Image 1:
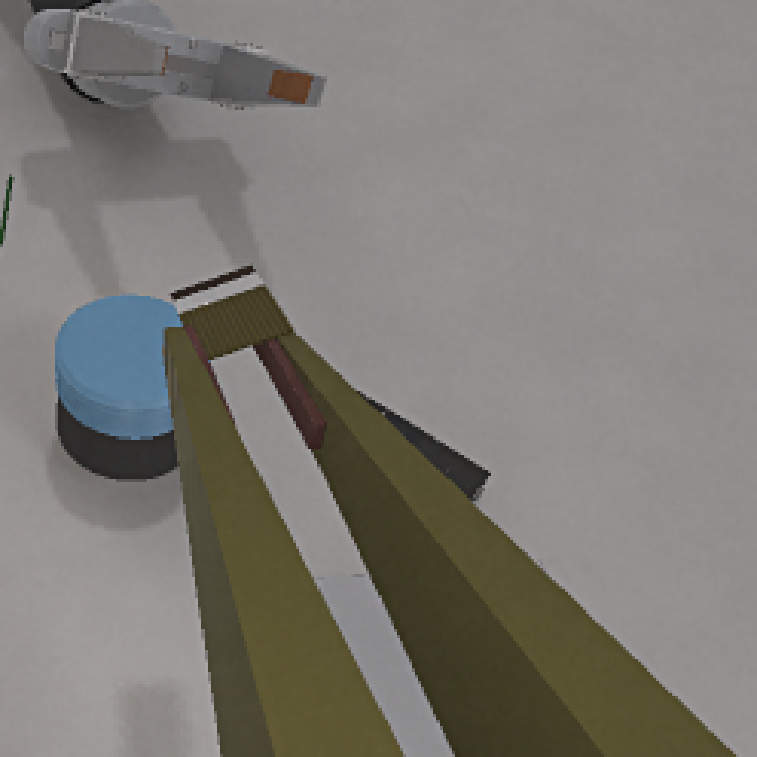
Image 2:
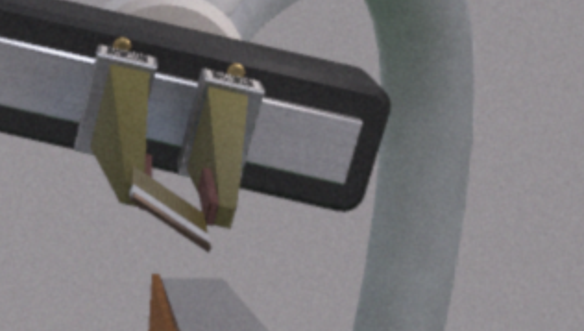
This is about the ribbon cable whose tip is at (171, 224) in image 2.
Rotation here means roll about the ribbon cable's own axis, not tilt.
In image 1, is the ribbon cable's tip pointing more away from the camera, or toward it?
Away
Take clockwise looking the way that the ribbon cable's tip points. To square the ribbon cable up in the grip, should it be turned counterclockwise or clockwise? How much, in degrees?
Clockwise, 21 degrees
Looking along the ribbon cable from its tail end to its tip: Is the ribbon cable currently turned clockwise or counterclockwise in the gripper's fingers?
Counterclockwise
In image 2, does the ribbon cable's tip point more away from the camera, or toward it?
Toward
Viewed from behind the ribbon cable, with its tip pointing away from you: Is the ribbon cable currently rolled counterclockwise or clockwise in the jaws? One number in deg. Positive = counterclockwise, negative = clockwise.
21
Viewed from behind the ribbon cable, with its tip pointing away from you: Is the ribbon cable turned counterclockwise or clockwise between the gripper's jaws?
Counterclockwise
